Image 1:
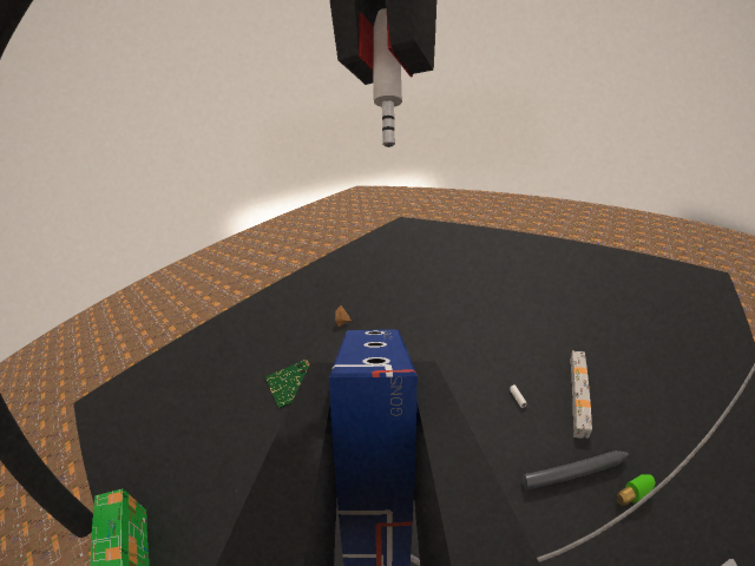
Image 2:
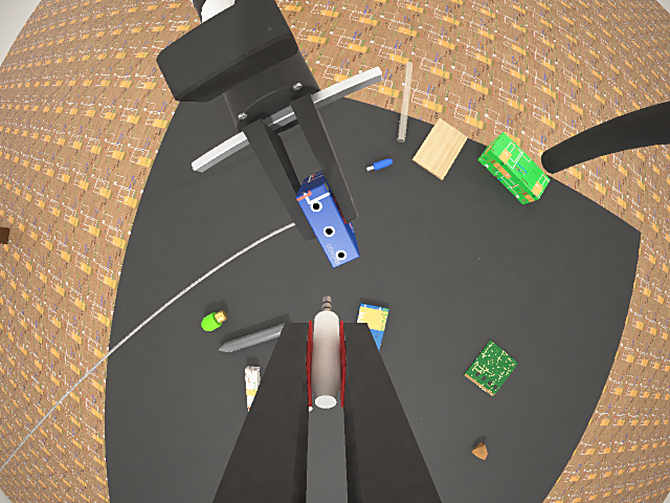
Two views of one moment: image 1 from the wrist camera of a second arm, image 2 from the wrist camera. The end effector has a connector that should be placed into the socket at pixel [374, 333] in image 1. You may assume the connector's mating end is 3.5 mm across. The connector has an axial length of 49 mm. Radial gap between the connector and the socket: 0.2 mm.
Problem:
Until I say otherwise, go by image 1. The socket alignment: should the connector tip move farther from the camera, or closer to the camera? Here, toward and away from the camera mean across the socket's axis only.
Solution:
Farther
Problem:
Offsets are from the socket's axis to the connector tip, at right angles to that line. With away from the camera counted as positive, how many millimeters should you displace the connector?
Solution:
7.8 mm
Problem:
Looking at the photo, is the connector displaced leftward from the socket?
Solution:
No
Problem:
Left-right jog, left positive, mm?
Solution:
4.7 mm
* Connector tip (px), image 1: [388, 145]
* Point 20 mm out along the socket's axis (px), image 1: [373, 264]
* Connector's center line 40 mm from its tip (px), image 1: [386, 33]
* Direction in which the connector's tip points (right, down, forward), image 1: [0.01, 1.00, 0.05]
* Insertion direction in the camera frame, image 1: [0.01, 1.00, 0.05]
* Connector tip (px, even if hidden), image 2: [327, 299]
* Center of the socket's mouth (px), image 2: [341, 255]
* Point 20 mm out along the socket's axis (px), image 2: [342, 271]
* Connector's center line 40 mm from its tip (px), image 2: [325, 376]
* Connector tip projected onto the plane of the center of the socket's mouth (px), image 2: [327, 246]
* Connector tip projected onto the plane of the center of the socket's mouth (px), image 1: [391, 338]
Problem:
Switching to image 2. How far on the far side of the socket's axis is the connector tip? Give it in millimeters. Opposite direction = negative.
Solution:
-5.5
